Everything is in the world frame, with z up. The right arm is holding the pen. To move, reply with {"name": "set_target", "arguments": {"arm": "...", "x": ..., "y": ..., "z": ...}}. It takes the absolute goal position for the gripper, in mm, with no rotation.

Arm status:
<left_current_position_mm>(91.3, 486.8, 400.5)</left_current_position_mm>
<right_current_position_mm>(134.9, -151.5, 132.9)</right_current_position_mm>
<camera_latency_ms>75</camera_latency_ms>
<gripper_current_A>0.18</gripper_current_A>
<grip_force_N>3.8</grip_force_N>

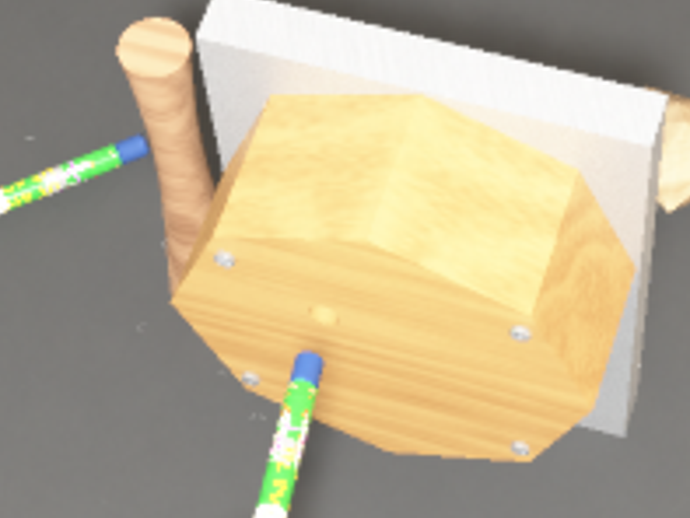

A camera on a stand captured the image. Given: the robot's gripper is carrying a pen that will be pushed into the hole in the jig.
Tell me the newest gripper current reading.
0.18 A
